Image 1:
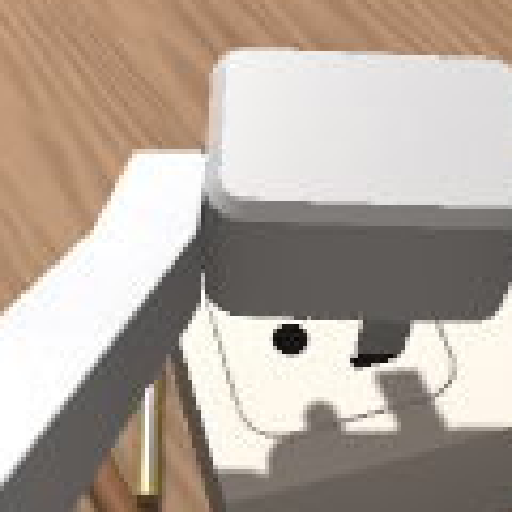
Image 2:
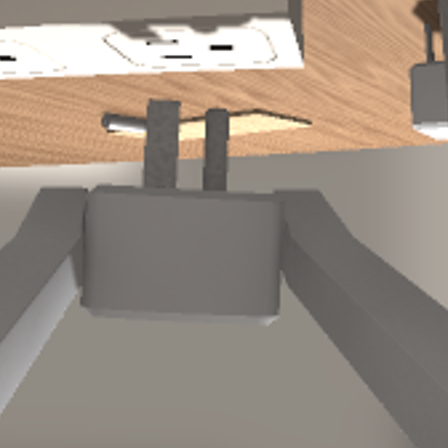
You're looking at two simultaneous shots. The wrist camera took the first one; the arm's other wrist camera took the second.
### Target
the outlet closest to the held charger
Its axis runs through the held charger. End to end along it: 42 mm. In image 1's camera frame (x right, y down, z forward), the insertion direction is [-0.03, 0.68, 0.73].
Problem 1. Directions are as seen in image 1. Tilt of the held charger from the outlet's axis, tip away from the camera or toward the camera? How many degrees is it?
1 deg away
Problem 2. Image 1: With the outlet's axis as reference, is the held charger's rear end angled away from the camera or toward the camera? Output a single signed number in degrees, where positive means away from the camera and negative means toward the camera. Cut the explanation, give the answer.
-1
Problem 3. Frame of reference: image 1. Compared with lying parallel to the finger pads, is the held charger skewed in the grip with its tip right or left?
Left
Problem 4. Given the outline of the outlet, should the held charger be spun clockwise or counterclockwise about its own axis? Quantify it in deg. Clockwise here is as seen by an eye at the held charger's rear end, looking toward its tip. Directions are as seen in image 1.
16 deg counterclockwise
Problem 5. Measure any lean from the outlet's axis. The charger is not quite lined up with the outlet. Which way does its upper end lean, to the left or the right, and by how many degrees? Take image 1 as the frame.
To the right, 2°
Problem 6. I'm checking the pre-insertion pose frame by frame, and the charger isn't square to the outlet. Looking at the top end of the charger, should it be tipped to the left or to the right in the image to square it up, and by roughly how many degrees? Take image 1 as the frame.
To the left, about 2°
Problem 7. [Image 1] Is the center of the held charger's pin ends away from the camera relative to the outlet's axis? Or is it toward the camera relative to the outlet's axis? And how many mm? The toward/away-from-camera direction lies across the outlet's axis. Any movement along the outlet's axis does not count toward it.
3.8 mm toward
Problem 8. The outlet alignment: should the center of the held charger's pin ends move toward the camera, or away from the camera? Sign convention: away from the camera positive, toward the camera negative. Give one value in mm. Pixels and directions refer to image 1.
3.8
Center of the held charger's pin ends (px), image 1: (341, 308)
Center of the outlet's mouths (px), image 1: (328, 330)
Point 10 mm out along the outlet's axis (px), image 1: (331, 296)
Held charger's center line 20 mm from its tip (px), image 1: (356, 231)
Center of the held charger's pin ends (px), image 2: (188, 107)
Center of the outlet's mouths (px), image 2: (193, 48)
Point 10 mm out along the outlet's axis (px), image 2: (192, 95)
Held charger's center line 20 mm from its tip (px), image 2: (183, 207)
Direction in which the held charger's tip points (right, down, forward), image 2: [0.06, -0.98, 0.18]
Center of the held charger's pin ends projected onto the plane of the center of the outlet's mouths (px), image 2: (189, 44)
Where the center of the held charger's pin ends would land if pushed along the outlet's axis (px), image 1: (336, 353)
